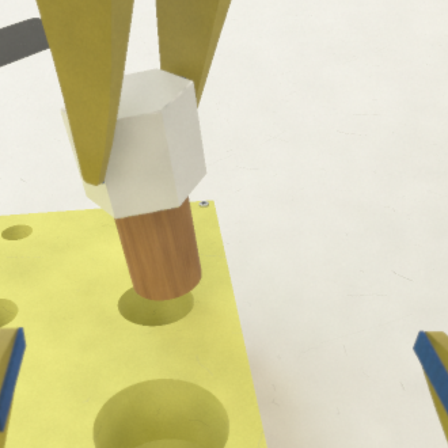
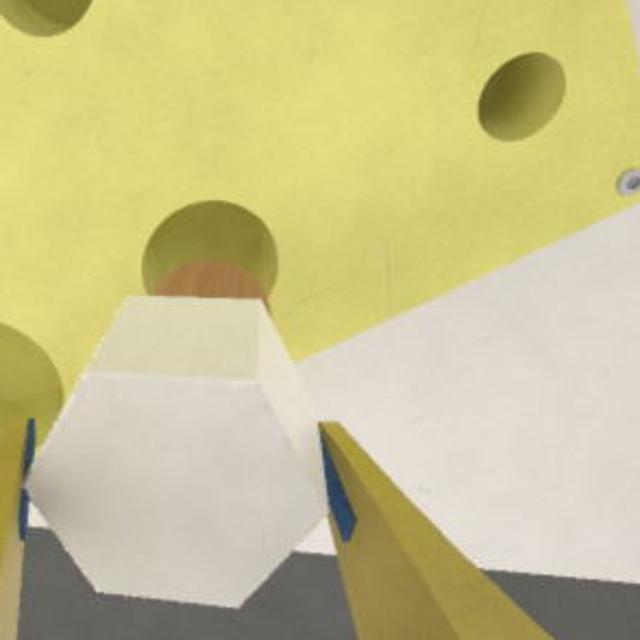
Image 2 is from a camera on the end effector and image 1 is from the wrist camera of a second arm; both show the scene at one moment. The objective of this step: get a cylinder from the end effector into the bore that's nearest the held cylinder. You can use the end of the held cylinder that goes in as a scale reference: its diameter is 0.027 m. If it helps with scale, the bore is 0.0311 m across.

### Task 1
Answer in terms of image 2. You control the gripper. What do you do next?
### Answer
Swing the cylinder's rear end 6° right and 5° away from the camera, pivoting on its tip. Move the cylinder 6 mm towards the camera. Then push it straight in.
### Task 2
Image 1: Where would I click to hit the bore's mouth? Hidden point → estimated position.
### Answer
(155, 302)
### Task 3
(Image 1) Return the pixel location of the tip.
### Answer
(167, 278)
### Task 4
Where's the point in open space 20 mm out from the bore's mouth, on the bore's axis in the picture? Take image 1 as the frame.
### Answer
(152, 259)
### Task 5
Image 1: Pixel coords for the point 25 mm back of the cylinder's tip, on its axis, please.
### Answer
(154, 221)
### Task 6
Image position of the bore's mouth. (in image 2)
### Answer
(209, 269)
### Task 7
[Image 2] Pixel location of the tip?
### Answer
(207, 320)
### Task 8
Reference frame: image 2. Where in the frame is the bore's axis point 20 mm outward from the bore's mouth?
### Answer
(212, 305)
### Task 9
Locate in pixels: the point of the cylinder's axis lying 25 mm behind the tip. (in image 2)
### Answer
(197, 366)
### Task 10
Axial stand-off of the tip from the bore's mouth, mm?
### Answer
14 mm
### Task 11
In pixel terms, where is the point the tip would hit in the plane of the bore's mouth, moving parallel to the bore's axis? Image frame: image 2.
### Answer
(206, 295)
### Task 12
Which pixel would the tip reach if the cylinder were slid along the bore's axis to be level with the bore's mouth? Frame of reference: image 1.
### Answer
(169, 306)
